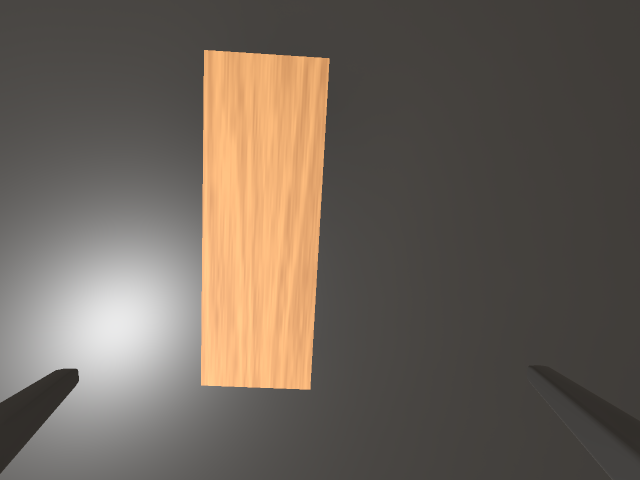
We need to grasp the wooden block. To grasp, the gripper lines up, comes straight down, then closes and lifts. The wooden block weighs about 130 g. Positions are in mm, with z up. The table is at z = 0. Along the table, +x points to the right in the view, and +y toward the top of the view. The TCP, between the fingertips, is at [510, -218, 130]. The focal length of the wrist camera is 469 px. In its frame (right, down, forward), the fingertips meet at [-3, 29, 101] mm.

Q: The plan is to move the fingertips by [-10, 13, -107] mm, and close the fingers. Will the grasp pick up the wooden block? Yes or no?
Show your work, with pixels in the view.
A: Open fingertips: [171, 227] and [394, 228]
Their height above the table: 23 mm
Way in: clear.
The fingers overlap it by 9 mm from their tips.
Width at the pads: 48 mm
Once gripped, the pads press on it head-on.
Weight: about 130 g
Center of mass: [264, 225], 1 mm horizontally from the middle of where it's gripped
The pads can hold that.
Answer: Yes

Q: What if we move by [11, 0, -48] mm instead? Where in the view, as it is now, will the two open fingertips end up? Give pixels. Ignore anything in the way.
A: [186, 301] and [490, 300]

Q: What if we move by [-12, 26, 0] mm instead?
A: [4, 255] and [480, 255]

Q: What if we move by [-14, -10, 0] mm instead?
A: [16, 417] and [460, 413]

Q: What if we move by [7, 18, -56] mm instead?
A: [179, 240] and [475, 241]

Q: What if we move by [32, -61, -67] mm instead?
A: [263, 440] and [514, 437]

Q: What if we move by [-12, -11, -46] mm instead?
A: [114, 337] and [421, 335]
